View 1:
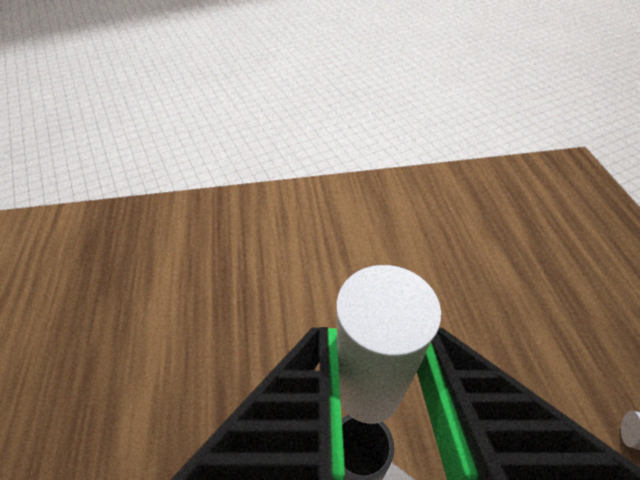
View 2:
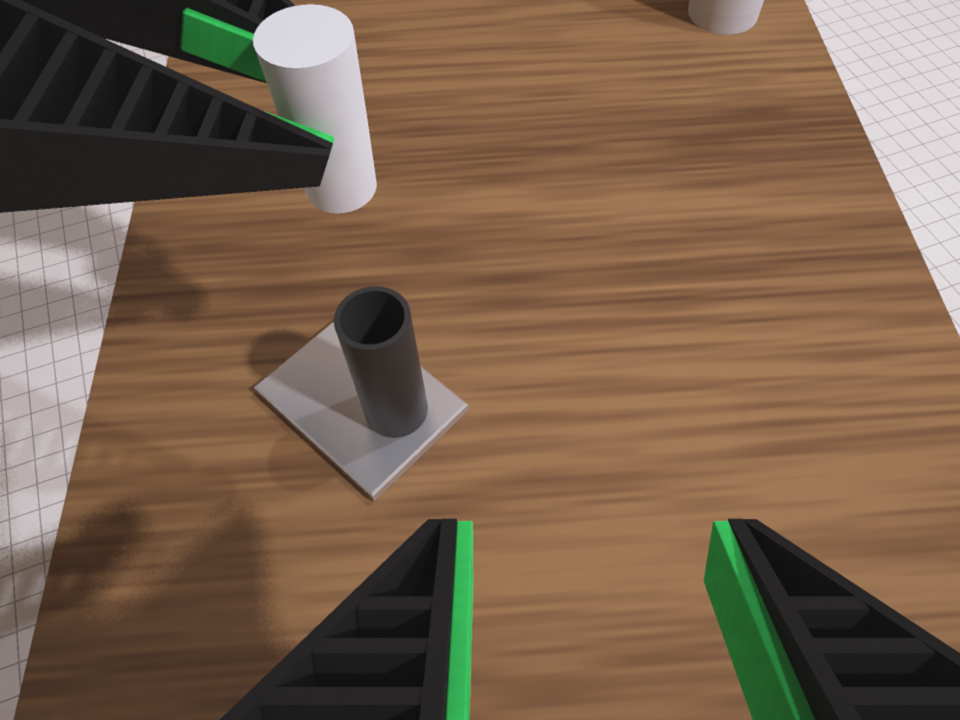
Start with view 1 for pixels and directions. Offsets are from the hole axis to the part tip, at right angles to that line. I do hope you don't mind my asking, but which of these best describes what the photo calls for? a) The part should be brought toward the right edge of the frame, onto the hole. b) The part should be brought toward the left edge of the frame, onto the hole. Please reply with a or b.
a
